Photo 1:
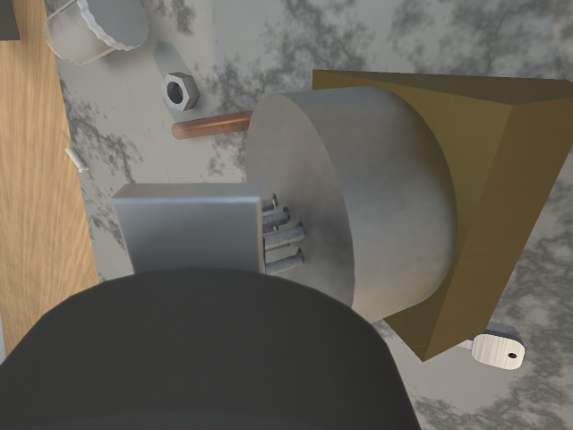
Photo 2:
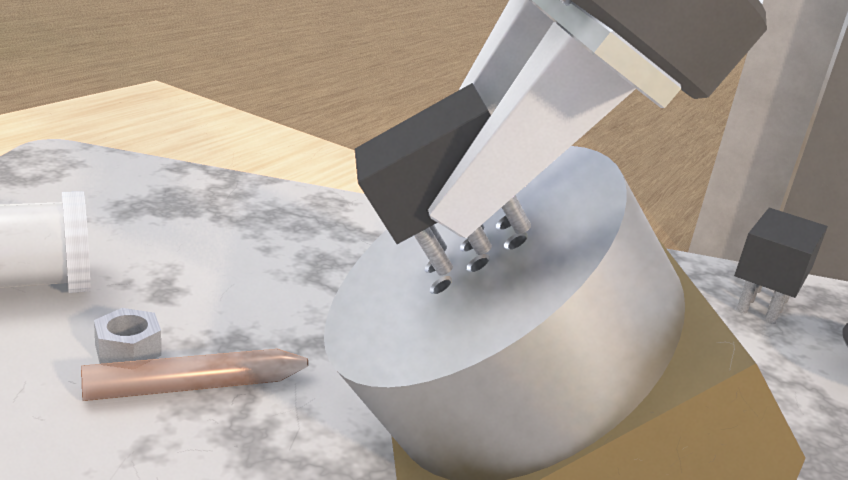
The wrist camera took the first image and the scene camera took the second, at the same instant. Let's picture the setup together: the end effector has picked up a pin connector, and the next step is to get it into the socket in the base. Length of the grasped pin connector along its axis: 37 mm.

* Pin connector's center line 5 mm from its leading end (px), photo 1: [273, 233]
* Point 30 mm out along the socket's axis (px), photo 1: [212, 245]
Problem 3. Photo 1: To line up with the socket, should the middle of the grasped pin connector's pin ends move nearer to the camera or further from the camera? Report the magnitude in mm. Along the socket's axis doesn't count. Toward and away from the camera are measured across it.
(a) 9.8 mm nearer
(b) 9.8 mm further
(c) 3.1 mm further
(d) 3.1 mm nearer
c
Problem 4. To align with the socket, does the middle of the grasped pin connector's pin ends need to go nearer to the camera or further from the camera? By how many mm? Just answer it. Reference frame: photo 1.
3.1 mm further
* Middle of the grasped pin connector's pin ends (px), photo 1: [284, 230]
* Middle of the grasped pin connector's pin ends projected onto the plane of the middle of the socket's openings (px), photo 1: [290, 229]
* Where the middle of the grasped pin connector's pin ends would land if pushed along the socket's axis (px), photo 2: [484, 245]
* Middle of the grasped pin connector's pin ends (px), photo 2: [480, 239]
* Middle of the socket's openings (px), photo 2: [474, 252]
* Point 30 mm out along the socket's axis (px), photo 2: [418, 170]
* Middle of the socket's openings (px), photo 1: [286, 226]
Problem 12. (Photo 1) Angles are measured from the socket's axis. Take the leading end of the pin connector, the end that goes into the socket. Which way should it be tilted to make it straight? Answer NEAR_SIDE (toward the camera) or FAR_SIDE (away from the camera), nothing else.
NEAR_SIDE
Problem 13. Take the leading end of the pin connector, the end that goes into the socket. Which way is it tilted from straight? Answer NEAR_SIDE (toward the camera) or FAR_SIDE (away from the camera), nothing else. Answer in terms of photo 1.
FAR_SIDE
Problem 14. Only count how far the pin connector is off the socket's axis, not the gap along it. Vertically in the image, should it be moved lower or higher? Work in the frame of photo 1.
Higher
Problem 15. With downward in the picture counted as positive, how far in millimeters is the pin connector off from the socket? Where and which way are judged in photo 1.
+1.4 mm
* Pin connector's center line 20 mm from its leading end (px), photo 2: [447, 182]
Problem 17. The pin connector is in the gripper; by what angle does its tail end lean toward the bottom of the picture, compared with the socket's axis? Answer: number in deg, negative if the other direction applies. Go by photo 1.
0.7
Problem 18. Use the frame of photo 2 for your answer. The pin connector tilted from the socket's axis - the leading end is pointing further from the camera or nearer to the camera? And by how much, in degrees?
1.0° nearer
